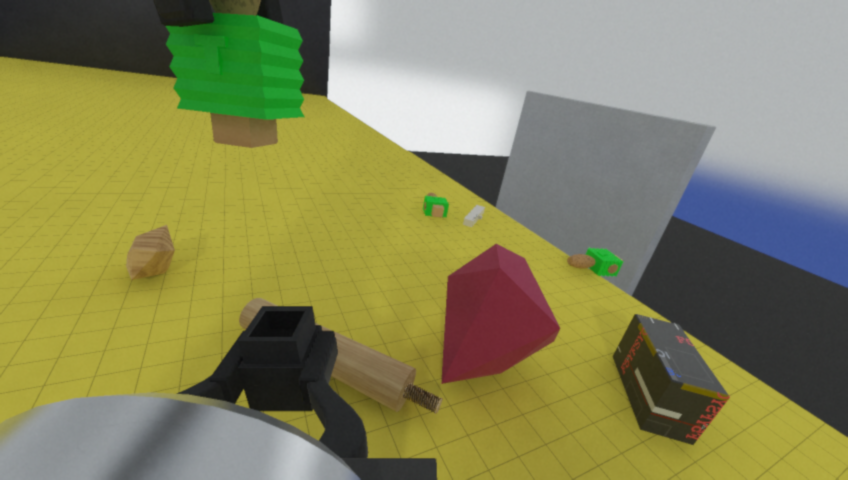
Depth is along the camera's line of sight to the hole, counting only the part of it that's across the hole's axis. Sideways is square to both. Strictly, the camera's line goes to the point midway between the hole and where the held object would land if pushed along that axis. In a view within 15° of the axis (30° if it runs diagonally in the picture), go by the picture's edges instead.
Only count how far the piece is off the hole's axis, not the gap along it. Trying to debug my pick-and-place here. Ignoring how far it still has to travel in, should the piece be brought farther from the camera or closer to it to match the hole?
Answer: Closer
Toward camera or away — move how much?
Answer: 11 mm toward the camera.
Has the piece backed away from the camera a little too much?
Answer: Yes
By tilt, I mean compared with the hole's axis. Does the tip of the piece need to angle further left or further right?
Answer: Further right
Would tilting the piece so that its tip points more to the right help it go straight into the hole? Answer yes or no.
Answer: yes
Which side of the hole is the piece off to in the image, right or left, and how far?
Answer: Right, 2 mm
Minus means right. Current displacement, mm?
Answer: -2 mm
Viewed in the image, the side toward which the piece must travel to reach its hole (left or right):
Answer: Left
